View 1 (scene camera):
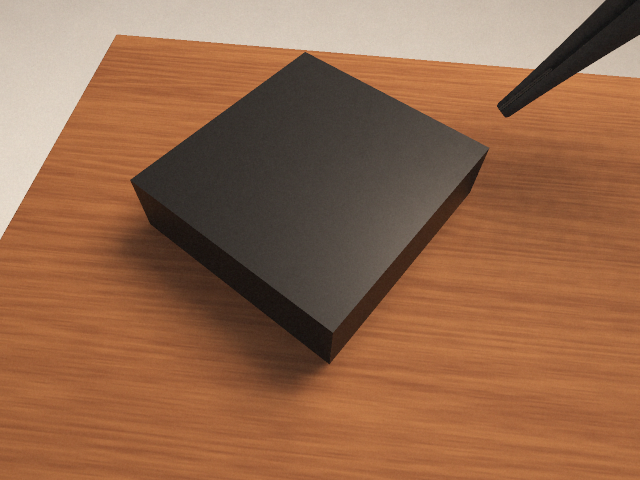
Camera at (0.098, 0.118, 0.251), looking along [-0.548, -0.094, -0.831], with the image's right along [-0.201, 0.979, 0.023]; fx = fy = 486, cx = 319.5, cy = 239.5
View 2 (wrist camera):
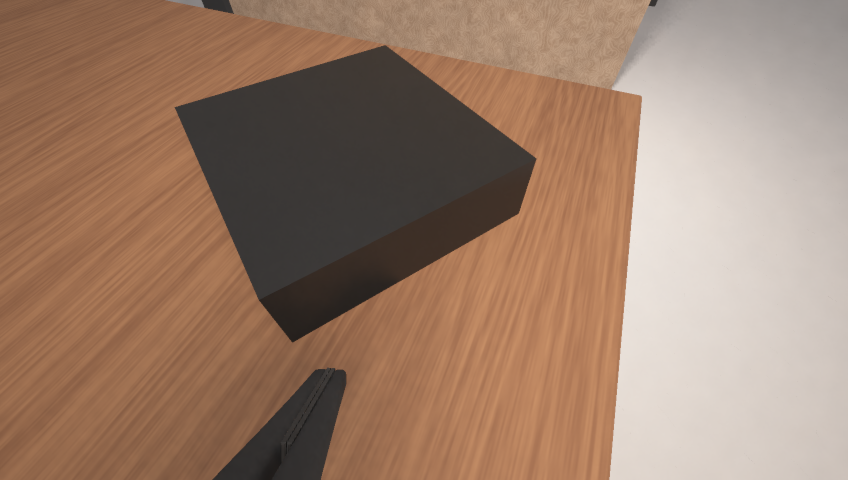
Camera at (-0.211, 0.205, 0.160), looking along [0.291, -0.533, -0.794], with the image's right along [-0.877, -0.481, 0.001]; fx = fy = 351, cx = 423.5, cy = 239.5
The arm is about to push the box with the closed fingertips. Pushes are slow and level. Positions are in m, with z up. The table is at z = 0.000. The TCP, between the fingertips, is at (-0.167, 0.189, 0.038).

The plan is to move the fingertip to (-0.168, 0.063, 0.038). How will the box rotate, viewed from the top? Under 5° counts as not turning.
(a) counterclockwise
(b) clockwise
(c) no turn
a

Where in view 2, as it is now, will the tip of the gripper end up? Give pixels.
(482, 160)

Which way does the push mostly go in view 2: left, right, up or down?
up

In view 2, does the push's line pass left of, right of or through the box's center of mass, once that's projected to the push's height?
Right of it
